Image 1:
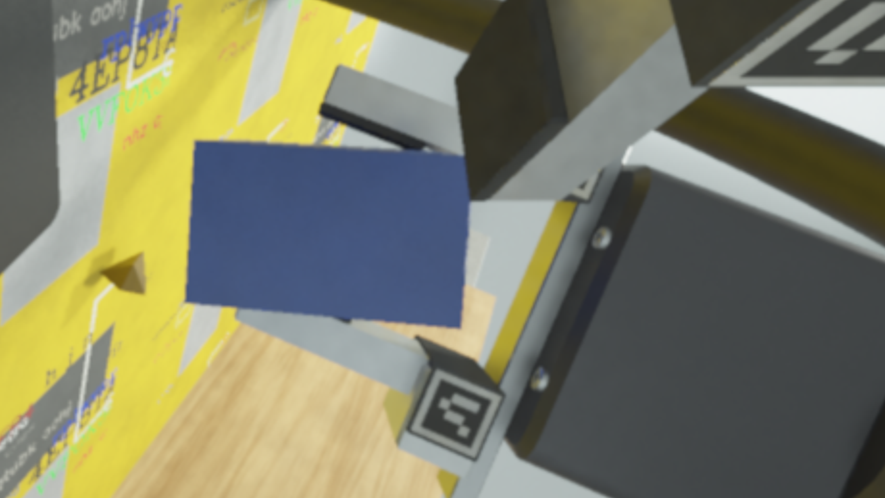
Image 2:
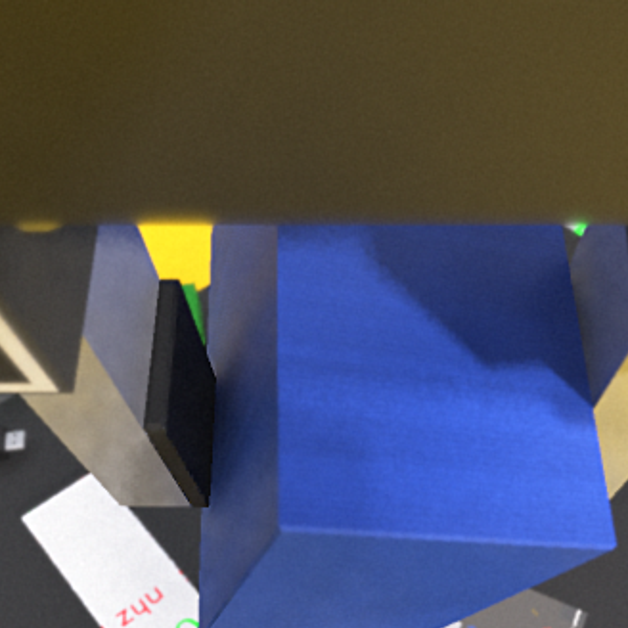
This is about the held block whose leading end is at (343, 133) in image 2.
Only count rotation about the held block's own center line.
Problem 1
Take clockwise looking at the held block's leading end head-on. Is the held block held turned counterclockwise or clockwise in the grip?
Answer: counterclockwise
